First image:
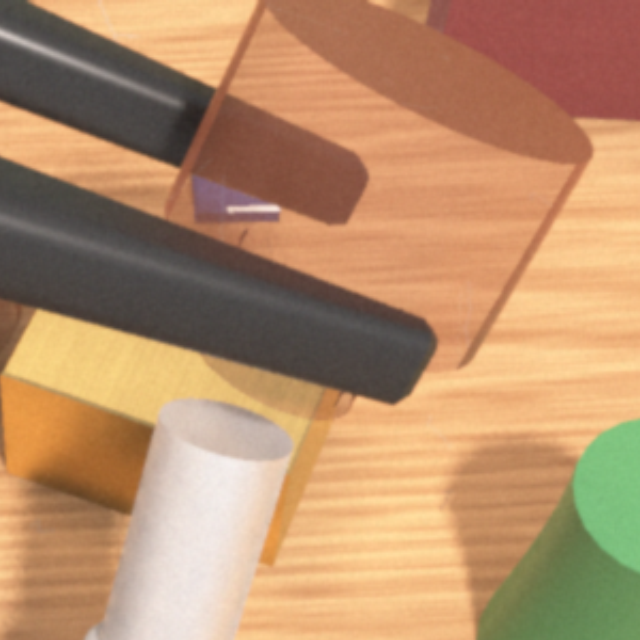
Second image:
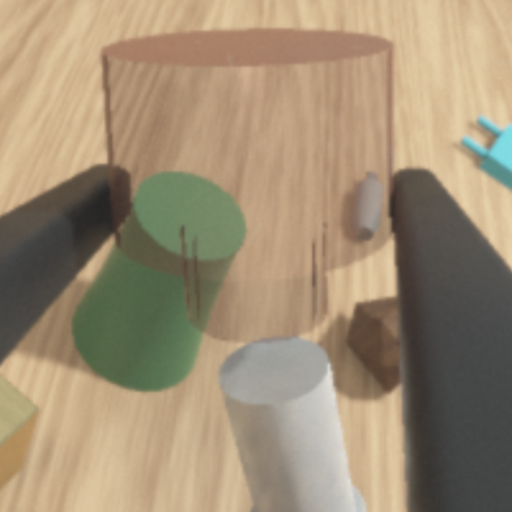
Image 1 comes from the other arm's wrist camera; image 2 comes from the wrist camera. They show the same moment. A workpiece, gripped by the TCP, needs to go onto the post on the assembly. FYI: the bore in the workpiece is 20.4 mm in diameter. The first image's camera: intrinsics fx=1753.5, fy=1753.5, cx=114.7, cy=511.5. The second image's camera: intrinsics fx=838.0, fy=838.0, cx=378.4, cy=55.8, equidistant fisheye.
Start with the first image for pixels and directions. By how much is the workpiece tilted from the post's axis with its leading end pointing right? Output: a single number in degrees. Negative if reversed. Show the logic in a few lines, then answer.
Leading end at (271, 369)
30 mm back along its center line: (370, 180)
If it were straight, that would be at (332, 162)
The difference has a component of 41.1 px right
At about 7.66 px/mm, that's 41.1 / 7.66 = 5.4 mm
Its back end leans asin(5.4 / 30) = 10° that way, so its leading end points left
Answer: -10
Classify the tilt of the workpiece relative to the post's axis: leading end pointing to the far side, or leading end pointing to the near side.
Far side
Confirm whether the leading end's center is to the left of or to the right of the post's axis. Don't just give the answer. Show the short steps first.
Leading end at (271, 369), post at (226, 428)
Gap along the axis ≈ 9.3 mm
Pushed straight on, it lands at (254, 429)
Its miss has a component of 26.8 px right
Scale that way ≈ 7.13 px/mm
Offset = 26.8 / 7.13 = 3.8 mm
Answer: Right
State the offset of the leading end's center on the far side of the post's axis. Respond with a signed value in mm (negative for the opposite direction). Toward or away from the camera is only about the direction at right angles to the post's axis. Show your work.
The first image: leading end at (271, 369), post at (226, 428)
The second image: leading end at (257, 312), post at (273, 368)
Let g be the gap along the axis, d the offset away from the first image's camera, and s the offset to the right in the first image
s ≈ 3.8 mm
In the first image it looks 9.6 mm out along the axis: 0.93 g + 0.38 d = 9.6
In the second image it looks -0.7 mm across the axis (right is positive): -0.89 d + 0.46 s = -0.7
Solving: g = 9.2 mm, d = 2.8 mm
Answer: 2.8
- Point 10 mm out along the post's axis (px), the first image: (245, 364)
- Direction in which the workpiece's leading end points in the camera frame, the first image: [-0.39, 0.78, 0.49]
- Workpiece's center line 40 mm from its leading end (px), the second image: (248, 82)
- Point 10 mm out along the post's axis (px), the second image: (263, 322)
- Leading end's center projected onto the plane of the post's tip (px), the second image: (266, 354)
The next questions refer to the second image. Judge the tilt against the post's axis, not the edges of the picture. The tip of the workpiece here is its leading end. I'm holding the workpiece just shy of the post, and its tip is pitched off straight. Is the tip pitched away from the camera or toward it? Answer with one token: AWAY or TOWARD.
TOWARD
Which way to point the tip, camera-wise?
Away from the camera.
